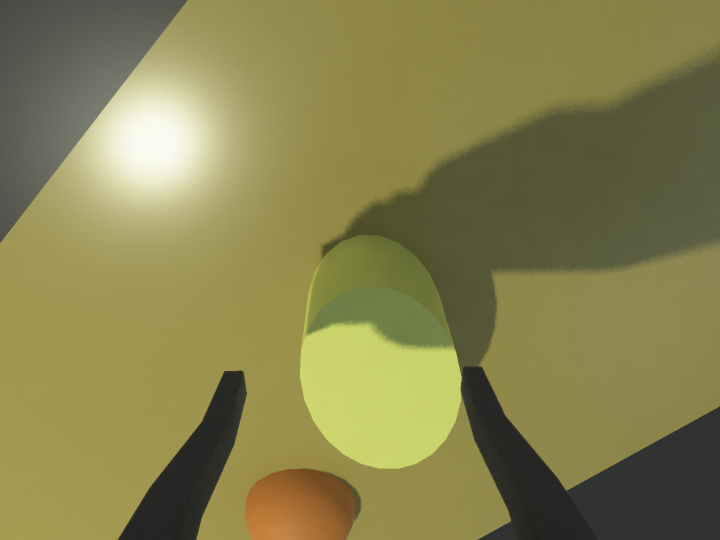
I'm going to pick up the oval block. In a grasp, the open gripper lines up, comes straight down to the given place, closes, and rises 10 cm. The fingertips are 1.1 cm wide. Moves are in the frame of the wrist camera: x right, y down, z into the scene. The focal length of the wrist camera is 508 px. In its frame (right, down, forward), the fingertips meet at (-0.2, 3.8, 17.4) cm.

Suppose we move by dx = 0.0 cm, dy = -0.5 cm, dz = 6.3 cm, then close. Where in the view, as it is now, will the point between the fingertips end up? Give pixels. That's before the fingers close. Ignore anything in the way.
(355, 341)

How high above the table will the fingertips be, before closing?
0.8 cm

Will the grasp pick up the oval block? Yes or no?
No
